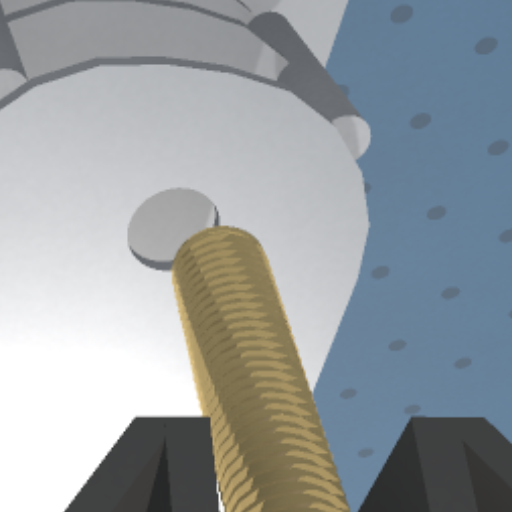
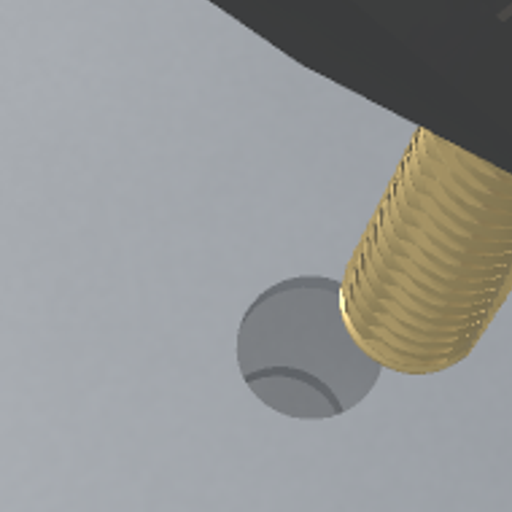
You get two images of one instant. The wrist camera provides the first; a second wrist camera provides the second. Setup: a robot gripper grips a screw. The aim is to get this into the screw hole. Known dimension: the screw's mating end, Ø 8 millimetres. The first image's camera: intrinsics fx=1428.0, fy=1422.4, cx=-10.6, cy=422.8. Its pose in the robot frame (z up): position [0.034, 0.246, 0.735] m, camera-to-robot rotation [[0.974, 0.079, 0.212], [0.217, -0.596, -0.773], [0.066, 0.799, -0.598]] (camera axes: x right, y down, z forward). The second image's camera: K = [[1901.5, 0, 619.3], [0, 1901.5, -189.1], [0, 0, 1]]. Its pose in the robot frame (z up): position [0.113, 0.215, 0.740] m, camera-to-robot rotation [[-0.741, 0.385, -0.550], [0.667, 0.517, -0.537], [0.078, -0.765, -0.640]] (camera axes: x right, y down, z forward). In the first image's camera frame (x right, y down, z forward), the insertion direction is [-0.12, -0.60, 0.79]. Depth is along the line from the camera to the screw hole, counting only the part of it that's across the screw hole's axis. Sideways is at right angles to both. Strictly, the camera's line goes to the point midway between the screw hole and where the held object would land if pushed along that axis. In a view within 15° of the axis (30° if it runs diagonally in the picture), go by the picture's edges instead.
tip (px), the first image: (218,265)
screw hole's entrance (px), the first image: (173,230)
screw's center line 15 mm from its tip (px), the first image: (246,368)
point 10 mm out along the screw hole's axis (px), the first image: (199,286)
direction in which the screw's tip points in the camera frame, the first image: [-0.01, -0.60, 0.80]
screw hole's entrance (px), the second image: (311,346)
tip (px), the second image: (410,306)
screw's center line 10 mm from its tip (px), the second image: (463,213)
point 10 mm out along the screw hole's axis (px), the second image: (336,277)
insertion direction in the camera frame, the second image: [-0.26, 0.59, 0.76]
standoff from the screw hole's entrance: 14.3 mm
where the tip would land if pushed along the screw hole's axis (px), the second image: (366,402)
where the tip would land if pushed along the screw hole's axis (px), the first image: (178,185)

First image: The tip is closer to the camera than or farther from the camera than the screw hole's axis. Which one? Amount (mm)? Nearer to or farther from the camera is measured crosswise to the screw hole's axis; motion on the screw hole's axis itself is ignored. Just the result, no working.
4.1 mm closer

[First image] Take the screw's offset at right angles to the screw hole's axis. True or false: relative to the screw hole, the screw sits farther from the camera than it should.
False

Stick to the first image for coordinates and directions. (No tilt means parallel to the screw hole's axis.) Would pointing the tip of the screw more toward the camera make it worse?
No

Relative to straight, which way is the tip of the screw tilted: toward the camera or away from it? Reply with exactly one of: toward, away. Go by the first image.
away

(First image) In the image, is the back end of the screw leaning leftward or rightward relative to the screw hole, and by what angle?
Leftward, 5.6°

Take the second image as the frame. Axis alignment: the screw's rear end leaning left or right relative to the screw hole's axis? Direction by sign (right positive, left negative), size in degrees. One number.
2.9

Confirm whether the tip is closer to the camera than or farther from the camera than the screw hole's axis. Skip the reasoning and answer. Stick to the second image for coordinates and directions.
closer

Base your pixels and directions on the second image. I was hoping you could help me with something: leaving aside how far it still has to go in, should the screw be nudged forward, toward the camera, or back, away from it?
back
